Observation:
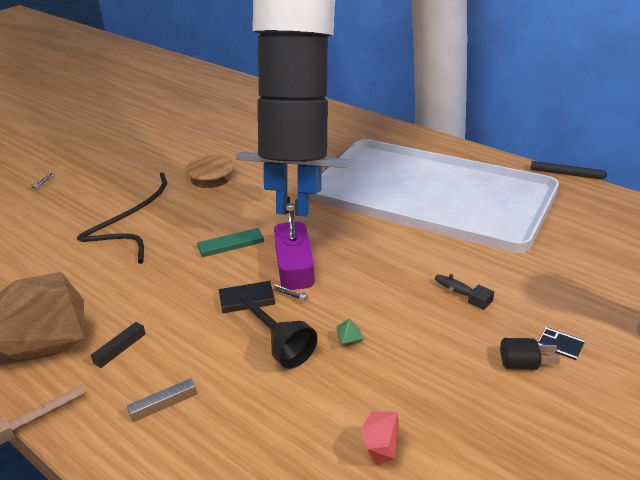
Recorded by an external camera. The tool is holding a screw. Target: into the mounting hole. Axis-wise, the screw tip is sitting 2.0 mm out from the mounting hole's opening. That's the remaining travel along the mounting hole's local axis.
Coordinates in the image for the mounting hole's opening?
[293, 238]

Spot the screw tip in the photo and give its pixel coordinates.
[292, 238]

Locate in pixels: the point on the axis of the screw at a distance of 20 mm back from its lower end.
[291, 218]

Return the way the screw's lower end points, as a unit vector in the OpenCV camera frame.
[0.01, 0.91, 0.41]

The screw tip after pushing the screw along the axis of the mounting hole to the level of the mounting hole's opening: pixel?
[292, 239]

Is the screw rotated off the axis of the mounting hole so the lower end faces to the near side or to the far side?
Near side

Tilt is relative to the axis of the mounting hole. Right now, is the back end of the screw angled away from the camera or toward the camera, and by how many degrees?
Away from the camera, 11 degrees
